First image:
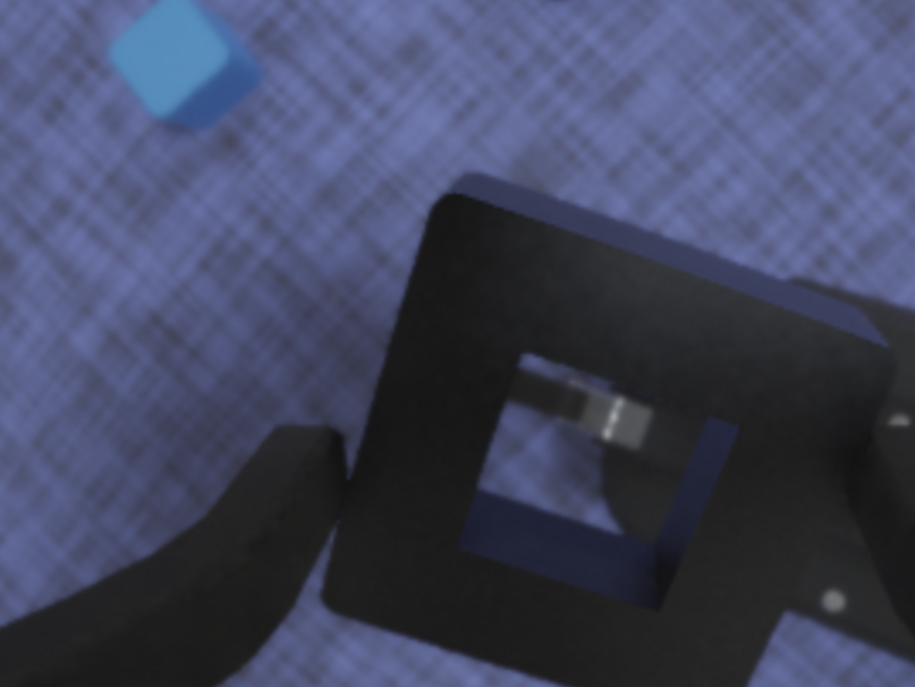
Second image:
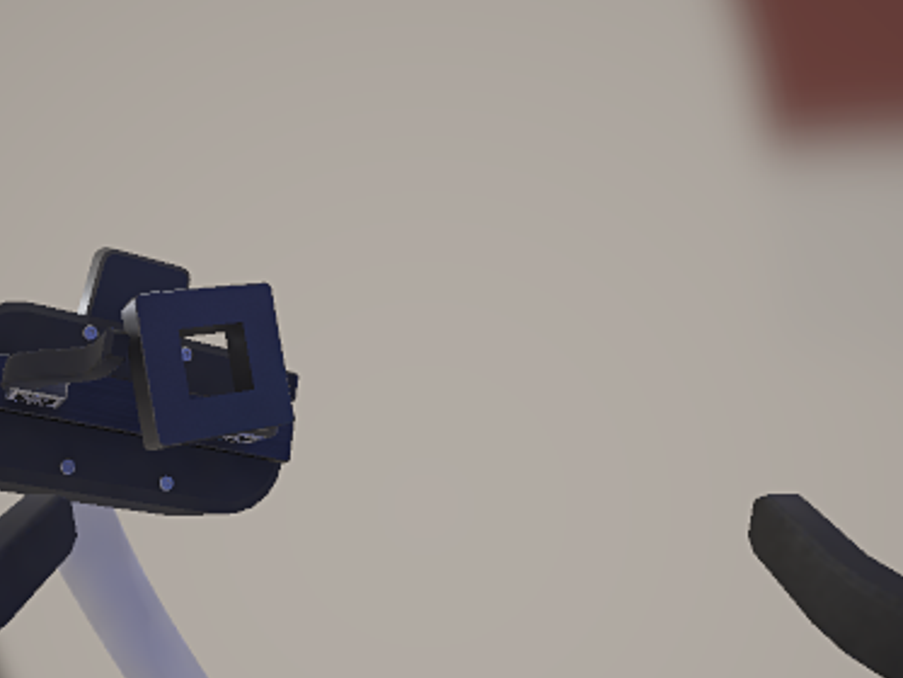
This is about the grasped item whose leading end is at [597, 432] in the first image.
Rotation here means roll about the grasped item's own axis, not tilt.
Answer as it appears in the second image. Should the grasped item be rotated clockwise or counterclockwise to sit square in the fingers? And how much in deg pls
clockwise, 20°
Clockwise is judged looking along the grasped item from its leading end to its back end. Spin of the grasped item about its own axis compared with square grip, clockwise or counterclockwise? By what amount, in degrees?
counterclockwise, 20°
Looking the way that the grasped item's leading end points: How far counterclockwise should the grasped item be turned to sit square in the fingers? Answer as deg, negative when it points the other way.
+20
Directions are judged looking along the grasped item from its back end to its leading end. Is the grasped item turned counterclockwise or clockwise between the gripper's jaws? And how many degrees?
clockwise, 20°
